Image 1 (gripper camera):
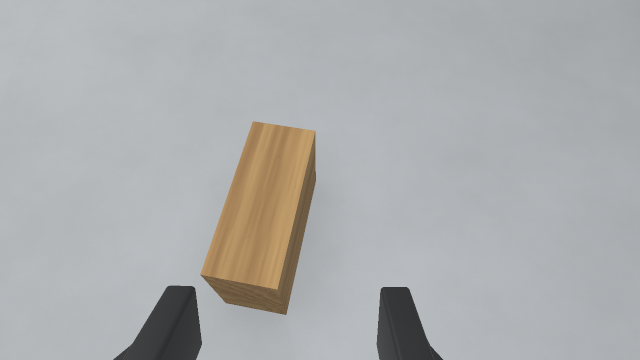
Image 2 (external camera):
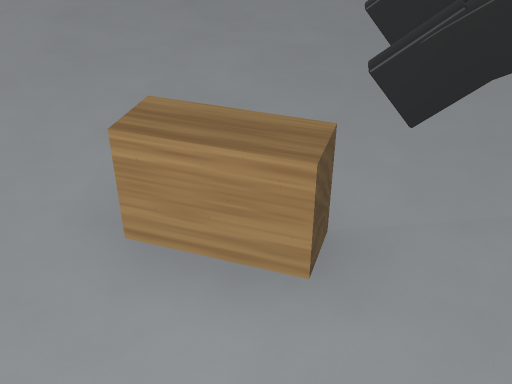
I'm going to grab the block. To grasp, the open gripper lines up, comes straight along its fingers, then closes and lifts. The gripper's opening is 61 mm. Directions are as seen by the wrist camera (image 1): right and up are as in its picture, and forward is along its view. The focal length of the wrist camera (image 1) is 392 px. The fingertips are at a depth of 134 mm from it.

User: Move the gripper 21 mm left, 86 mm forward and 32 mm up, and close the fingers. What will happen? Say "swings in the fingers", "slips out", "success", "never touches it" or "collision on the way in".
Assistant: success

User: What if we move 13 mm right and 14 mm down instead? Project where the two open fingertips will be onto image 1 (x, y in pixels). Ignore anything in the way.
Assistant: [237, 356] and [416, 357]

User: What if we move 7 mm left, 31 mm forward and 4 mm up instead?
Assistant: [204, 280] and [349, 281]

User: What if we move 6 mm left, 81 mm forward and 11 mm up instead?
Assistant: [233, 245] and [344, 246]

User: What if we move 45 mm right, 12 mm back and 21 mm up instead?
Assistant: [333, 261] and [530, 262]
